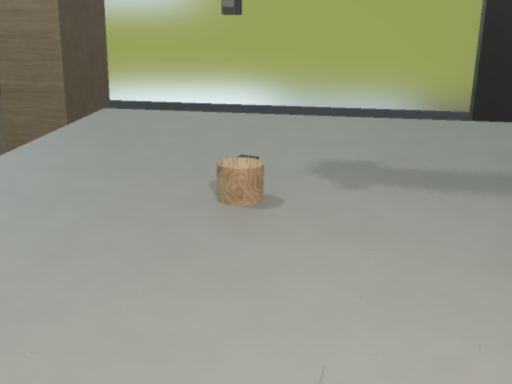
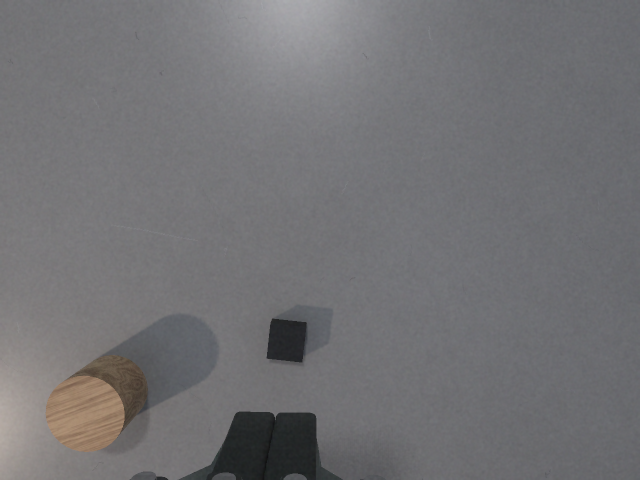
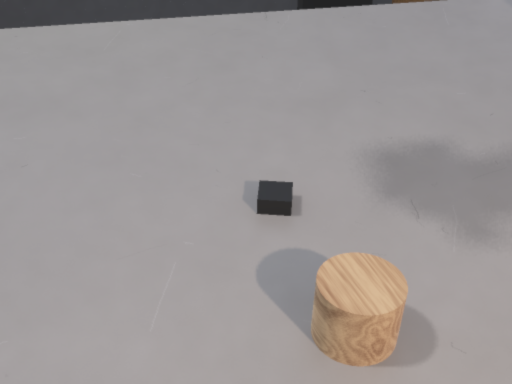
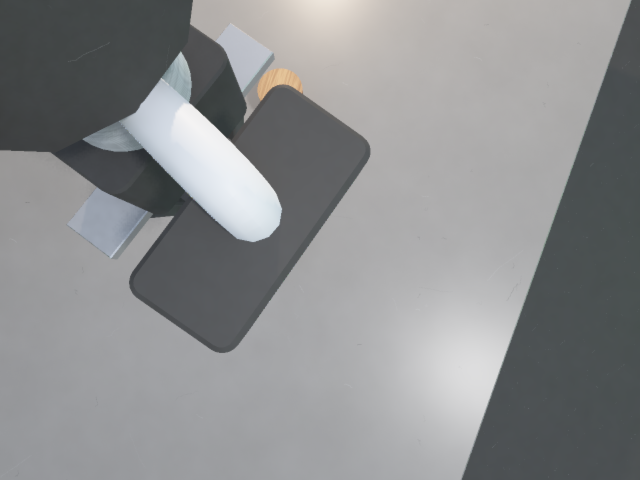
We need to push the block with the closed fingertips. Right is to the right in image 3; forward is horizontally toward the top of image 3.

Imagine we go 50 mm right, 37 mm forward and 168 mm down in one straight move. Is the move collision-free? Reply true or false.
false
